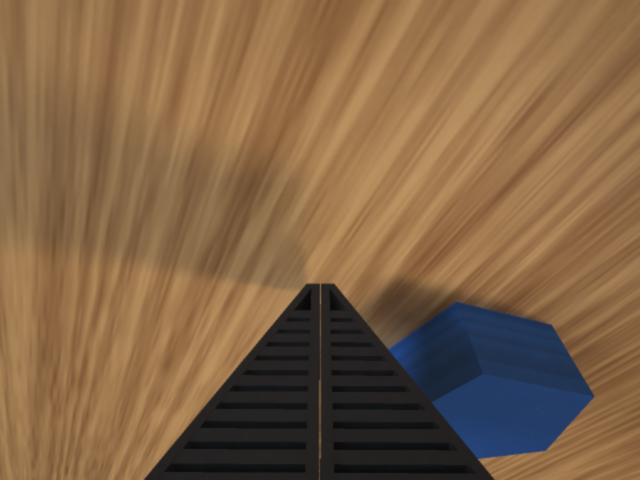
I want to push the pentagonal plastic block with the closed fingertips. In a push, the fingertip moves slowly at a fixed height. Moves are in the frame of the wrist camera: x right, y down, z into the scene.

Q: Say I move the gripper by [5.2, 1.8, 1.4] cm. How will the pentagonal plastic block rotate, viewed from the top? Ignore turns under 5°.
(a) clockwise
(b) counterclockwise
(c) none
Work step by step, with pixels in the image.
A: The push goes from [320, 303] to [477, 351].
In the image, it goes mostly right.
The center of mass is at [474, 388]. Projected to the push's height, it's at [471, 379].
The push's line passes above the center of mass.
Pushing right, above the center of mass, turns it clockwise.
Answer: a

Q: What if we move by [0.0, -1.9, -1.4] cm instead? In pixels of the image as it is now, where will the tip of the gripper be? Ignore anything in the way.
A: [320, 237]

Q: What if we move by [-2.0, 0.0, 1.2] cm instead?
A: [259, 297]

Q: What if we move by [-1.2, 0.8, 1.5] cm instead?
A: [284, 321]

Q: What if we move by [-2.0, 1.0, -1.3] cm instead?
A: [242, 351]

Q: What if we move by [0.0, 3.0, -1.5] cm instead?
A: [320, 432]

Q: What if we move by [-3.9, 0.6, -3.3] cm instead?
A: [128, 359]
